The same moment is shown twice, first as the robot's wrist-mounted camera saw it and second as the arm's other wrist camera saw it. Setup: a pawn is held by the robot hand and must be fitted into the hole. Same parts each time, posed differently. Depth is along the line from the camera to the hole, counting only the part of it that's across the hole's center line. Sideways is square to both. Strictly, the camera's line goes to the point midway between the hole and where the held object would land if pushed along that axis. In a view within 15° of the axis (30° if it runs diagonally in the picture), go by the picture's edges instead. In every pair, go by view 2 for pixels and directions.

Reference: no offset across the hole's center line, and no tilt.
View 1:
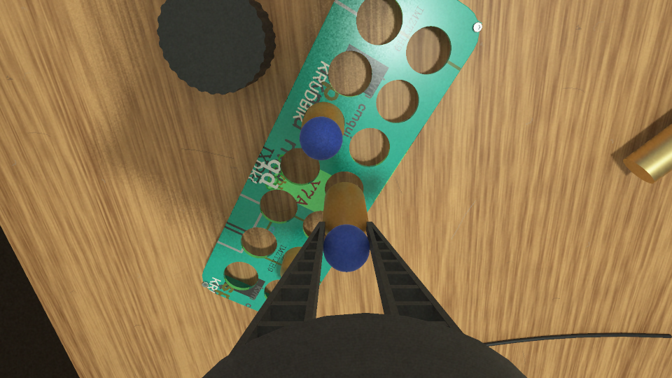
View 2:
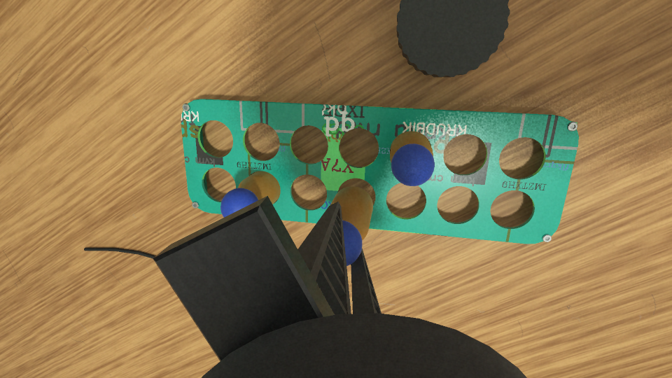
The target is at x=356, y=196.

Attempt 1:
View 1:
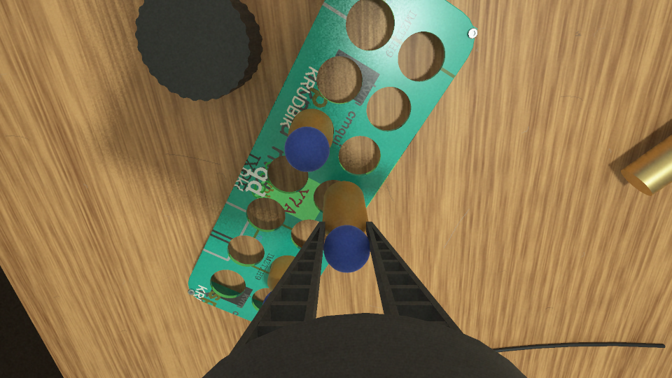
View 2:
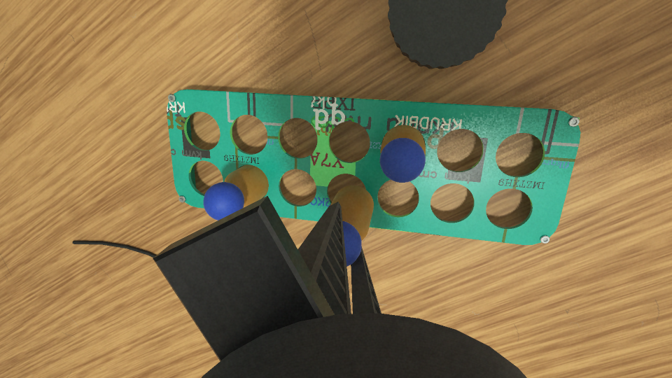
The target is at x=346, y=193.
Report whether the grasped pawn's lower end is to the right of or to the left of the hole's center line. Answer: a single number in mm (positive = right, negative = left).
+7
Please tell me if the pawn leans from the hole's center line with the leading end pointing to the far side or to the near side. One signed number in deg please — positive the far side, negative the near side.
0
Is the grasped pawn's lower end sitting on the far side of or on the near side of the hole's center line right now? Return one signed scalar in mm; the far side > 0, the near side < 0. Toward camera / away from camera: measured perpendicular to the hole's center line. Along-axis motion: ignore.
+2
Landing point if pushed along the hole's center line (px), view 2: x=355, y=200

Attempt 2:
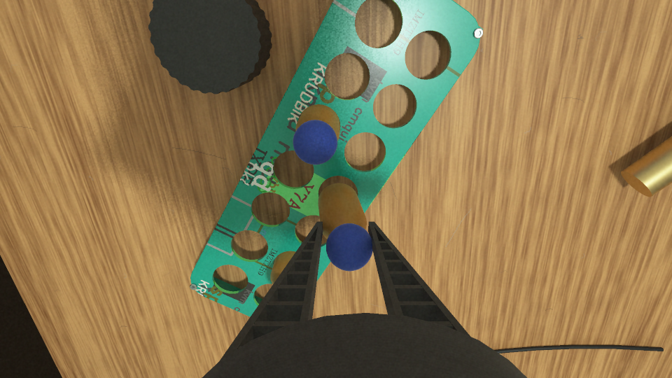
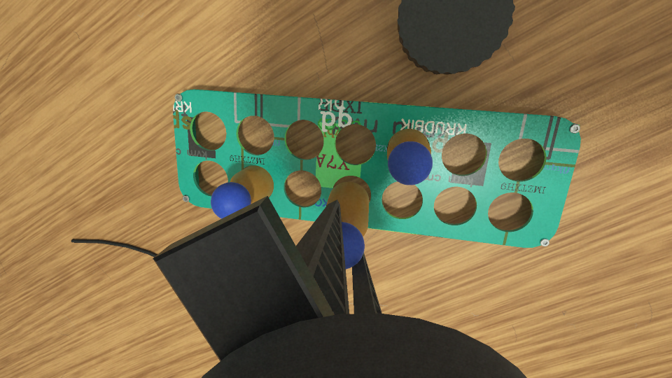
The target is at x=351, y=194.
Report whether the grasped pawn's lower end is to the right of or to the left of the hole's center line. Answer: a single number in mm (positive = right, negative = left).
0
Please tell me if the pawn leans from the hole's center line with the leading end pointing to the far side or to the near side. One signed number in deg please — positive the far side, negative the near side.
-3
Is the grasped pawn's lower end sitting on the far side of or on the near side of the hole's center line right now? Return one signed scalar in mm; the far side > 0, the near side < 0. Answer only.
0
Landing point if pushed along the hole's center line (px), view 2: x=351, y=194

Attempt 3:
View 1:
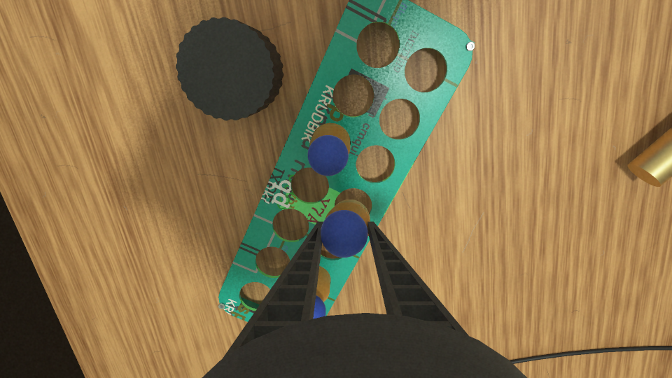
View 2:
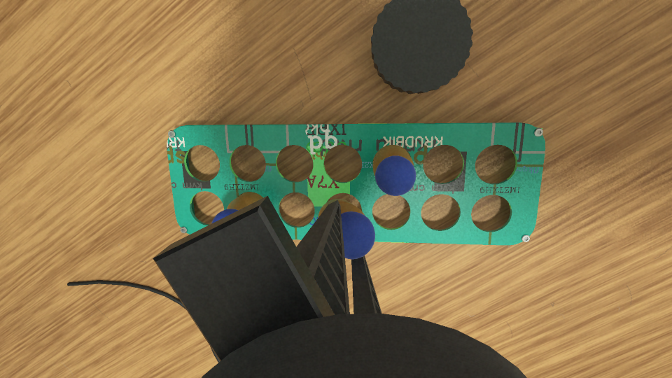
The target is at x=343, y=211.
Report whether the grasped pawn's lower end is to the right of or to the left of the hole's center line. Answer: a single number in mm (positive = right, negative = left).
-2
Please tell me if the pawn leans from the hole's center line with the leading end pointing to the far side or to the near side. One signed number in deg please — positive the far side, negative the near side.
+14
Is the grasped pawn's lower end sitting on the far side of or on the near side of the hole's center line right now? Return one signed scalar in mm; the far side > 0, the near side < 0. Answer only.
-2
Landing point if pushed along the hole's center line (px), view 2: x=341, y=208

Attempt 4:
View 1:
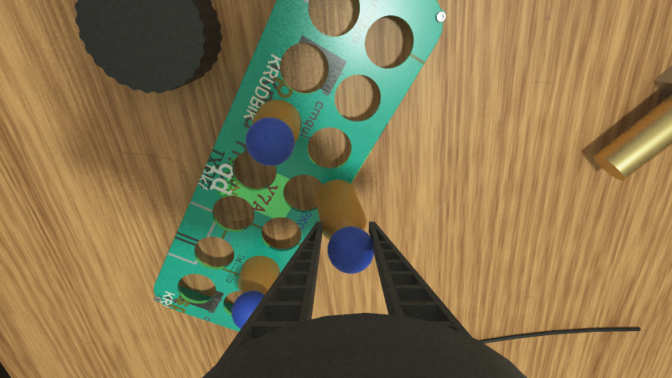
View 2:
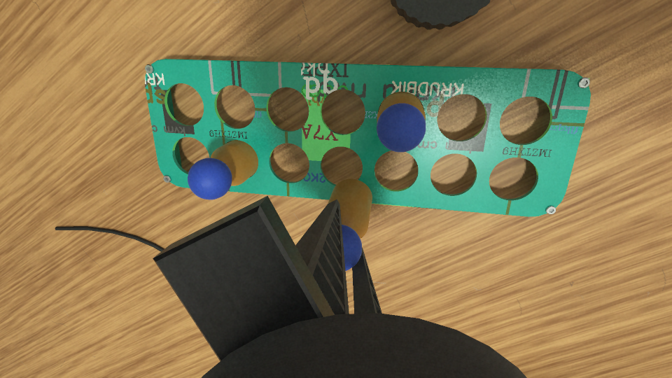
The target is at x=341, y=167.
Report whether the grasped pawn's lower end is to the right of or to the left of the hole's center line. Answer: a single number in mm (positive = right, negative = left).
+12
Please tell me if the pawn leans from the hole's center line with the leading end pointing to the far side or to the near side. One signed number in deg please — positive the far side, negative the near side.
-5
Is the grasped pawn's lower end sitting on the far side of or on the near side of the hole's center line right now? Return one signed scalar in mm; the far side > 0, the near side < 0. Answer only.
+14
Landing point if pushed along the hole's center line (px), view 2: x=352, y=196

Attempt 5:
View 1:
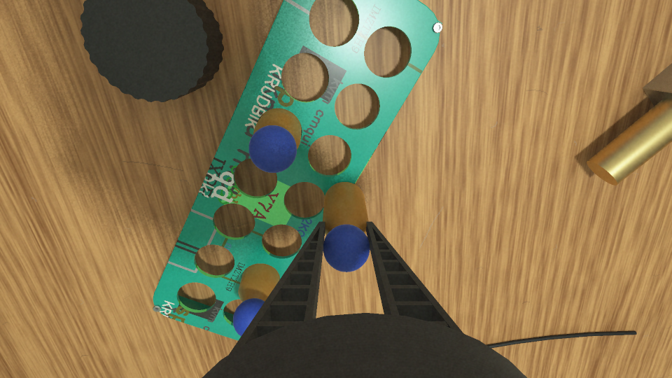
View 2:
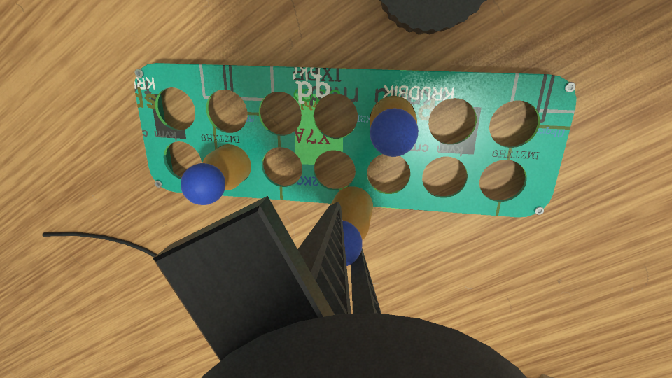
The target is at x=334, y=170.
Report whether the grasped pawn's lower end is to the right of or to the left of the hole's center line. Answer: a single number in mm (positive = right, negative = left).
+16
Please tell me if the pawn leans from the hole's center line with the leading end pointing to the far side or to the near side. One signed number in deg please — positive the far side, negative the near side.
+3
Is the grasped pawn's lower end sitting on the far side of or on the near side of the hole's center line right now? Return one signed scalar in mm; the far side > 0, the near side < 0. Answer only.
+16
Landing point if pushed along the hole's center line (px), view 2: x=353, y=204
